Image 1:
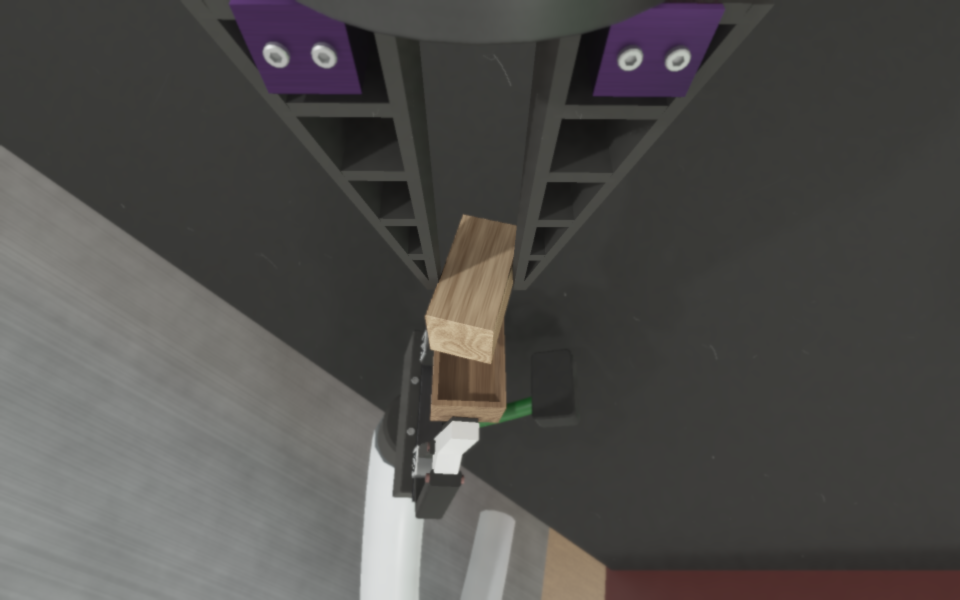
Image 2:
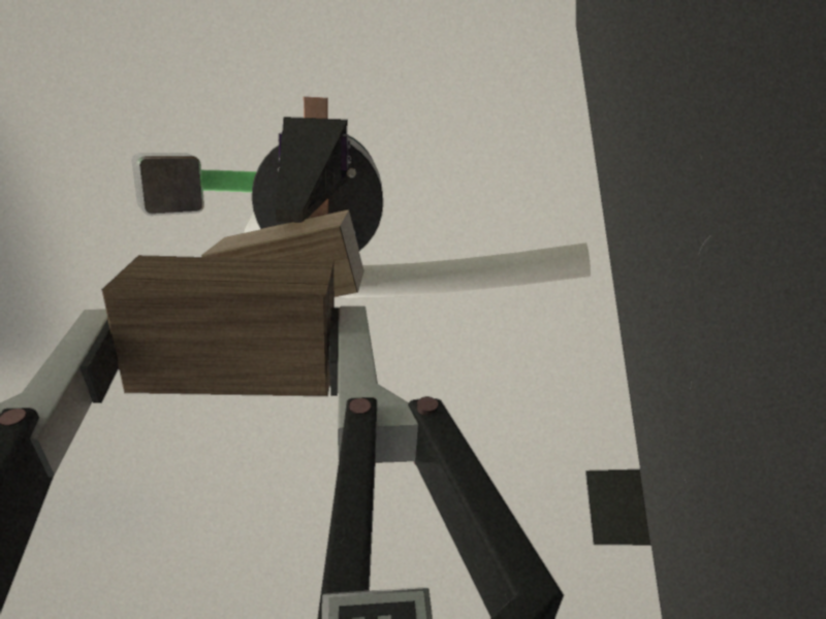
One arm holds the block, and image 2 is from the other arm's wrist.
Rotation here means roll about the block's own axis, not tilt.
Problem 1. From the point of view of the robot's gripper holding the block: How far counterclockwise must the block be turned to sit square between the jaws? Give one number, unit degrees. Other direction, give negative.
15
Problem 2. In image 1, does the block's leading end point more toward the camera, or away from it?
Away
